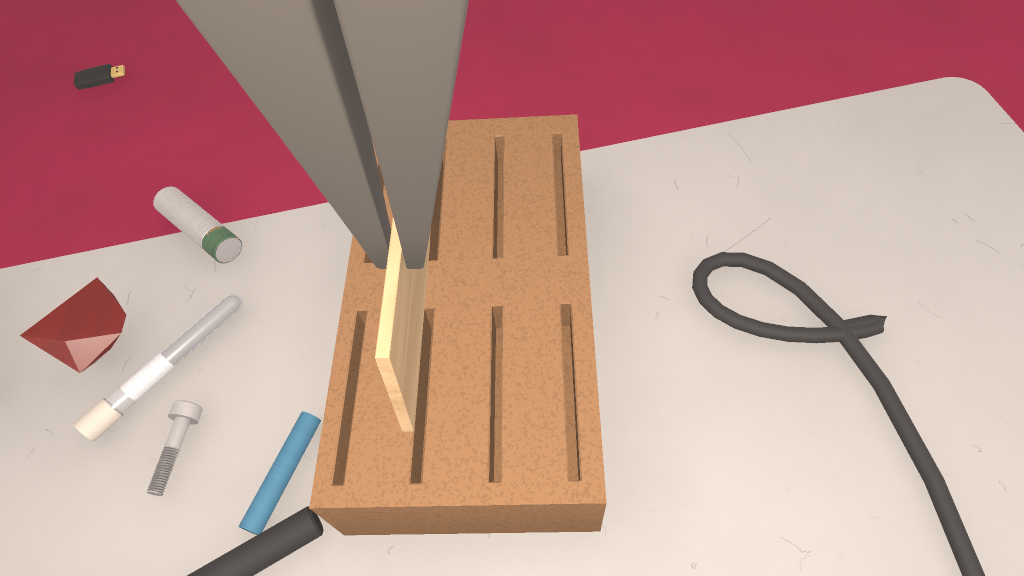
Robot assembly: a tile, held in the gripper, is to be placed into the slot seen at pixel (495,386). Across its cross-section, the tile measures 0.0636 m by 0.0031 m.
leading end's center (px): x=417, y=328
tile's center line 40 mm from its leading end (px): x=397, y=244
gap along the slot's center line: 39.6 mm
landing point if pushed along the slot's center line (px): x=438, y=383
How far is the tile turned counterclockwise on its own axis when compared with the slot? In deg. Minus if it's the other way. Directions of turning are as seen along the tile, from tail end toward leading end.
0
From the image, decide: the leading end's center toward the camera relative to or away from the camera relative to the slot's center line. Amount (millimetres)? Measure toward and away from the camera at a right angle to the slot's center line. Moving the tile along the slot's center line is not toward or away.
away, 7.3 mm
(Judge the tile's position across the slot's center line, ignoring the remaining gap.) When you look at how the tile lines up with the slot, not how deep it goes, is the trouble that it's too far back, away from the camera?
Yes
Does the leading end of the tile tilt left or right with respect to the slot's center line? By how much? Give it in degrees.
left, 4 deg
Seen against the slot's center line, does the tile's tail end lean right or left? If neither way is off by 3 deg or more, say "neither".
right
